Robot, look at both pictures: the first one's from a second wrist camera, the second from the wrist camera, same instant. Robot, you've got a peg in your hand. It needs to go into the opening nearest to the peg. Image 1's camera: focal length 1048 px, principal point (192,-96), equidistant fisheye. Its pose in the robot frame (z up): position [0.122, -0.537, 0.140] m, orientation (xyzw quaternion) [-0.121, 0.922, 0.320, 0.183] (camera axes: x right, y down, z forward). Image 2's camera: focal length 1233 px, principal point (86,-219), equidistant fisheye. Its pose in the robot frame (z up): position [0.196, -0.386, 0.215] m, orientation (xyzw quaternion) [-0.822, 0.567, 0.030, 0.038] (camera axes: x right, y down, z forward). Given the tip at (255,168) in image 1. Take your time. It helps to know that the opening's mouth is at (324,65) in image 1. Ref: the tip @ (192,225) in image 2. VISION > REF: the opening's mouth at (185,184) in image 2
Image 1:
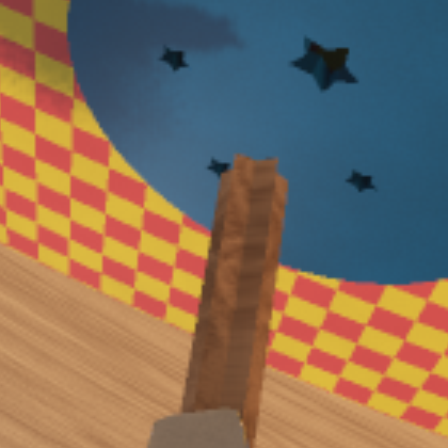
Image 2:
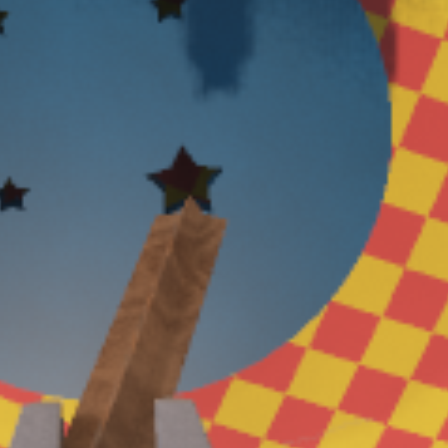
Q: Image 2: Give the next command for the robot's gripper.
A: Swing the peg's rear end 9° right and 14° towards the camera, pivoting on its tip. Roll it 4° counterclockwise, as seen from its rear end. Shift the peg 1.4 mm left and 1.8 mm away from the camera. Then slide it straight in.
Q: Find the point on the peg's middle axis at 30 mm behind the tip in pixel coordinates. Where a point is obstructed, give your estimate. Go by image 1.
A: (229,343)
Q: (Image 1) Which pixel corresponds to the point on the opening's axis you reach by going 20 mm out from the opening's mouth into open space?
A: (283,146)
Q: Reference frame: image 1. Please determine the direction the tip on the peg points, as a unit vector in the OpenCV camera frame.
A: [0.15, -0.67, 0.73]
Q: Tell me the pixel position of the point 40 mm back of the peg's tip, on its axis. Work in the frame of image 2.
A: (131,399)
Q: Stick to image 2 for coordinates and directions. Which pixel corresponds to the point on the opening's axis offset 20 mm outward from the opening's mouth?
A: (183,222)
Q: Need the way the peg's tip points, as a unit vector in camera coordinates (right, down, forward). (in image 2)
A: [0.25, -0.21, 0.95]
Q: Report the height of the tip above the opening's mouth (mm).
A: 26.6 mm
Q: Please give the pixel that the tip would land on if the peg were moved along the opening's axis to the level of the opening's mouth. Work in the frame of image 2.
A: (194,174)
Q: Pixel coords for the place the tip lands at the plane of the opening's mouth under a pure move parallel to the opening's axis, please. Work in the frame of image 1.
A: (313,57)
